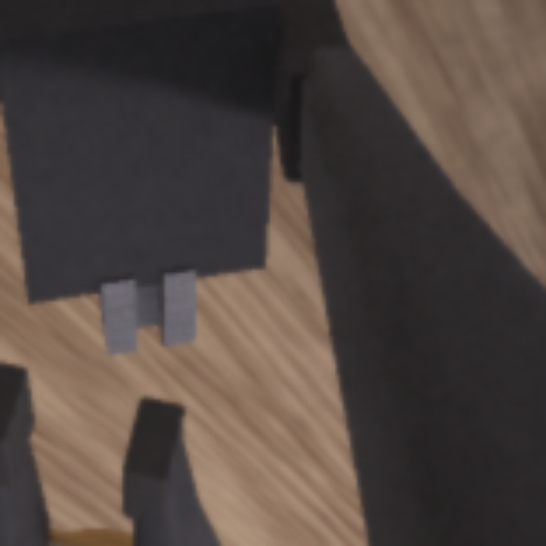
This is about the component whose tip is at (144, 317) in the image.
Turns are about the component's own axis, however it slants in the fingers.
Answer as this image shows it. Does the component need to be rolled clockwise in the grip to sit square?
Yes
